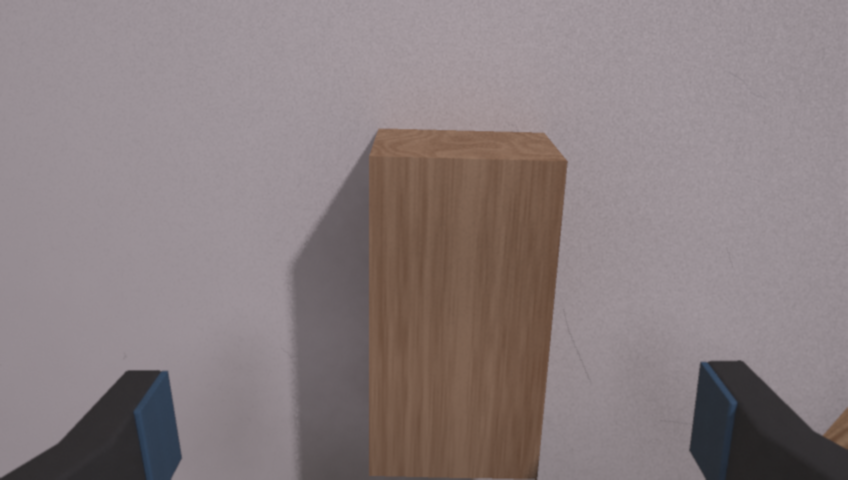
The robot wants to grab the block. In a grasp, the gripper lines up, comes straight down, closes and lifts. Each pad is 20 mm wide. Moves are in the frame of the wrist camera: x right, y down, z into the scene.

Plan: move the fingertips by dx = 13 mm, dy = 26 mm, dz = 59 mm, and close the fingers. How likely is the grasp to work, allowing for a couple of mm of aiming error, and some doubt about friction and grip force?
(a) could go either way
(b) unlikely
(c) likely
c
